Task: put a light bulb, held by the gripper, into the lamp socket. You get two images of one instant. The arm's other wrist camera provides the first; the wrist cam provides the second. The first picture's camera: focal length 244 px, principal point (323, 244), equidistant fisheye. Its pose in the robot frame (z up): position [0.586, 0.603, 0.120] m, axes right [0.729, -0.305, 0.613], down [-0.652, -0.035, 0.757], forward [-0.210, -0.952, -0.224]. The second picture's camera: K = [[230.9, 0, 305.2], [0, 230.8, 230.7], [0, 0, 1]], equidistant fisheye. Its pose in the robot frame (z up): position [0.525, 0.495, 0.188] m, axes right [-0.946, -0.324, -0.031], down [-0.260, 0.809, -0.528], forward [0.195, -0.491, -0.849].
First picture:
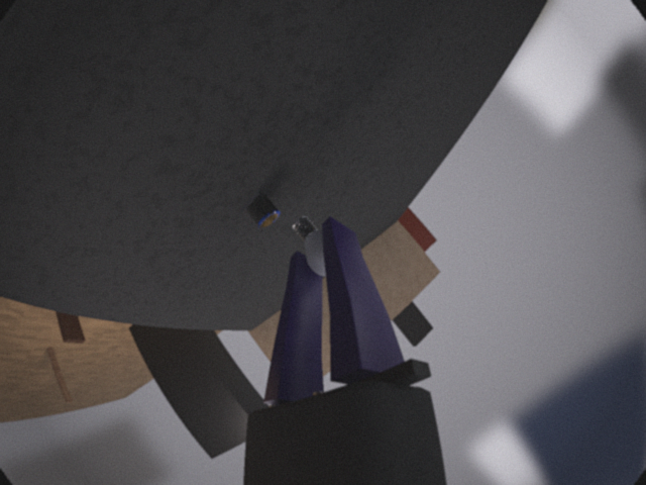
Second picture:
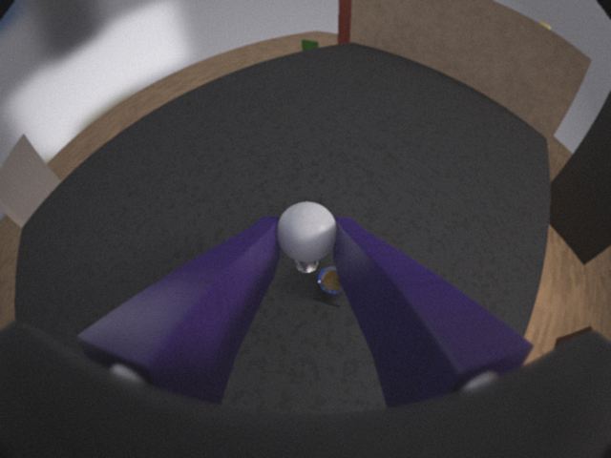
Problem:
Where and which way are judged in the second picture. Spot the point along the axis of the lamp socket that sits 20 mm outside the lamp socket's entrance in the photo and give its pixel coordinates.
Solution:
(336, 265)

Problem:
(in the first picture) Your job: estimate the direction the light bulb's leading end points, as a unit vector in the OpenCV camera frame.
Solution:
[-0.65, -0.75, 0.12]

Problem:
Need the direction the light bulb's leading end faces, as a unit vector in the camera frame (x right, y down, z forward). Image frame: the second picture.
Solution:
[0.00, 0.61, 0.79]

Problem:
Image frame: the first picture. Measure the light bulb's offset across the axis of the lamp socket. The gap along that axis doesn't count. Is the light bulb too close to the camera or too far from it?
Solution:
Too close

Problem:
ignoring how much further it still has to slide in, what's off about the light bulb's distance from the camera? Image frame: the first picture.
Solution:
it's too close

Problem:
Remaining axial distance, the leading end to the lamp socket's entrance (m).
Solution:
0.0180 m

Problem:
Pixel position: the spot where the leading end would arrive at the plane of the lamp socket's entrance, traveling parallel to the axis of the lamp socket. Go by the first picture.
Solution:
(284, 203)

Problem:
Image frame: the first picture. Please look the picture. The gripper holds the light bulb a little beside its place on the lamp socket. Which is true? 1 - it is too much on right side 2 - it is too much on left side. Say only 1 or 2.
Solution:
1

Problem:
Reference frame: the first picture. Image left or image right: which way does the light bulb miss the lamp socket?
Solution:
Image right

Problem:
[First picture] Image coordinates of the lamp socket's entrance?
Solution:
(270, 220)

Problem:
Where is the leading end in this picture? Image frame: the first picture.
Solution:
(299, 221)

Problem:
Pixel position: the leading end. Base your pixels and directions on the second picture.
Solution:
(306, 263)

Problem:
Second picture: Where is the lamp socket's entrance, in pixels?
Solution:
(332, 279)

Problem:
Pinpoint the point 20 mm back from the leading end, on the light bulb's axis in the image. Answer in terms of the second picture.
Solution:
(306, 245)

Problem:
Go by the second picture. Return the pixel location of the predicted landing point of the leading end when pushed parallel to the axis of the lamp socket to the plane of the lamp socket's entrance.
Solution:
(306, 276)

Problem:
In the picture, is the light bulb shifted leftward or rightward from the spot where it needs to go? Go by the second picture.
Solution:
It's shifted leftward.

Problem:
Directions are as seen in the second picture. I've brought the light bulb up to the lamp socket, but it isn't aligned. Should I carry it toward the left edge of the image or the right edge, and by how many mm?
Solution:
The right edge, 18.3 mm

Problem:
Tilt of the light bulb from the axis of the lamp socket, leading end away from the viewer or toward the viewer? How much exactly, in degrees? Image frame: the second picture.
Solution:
0.2° away
